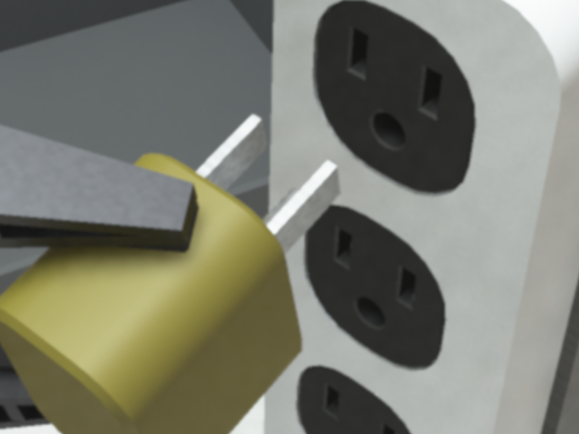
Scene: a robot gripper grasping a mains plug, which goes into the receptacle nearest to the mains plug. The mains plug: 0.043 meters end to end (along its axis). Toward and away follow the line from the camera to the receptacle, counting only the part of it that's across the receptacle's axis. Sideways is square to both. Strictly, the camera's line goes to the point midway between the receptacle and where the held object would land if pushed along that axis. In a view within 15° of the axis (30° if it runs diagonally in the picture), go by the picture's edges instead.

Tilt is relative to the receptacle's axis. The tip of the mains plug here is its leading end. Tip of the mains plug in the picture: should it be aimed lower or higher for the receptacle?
lower
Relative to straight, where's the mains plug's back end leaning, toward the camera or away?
It's leaning away from the camera.
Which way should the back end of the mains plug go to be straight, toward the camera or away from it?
Toward the camera, by 11°.
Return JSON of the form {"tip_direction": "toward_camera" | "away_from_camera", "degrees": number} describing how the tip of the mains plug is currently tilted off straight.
{"tip_direction": "toward_camera", "degrees": 11}
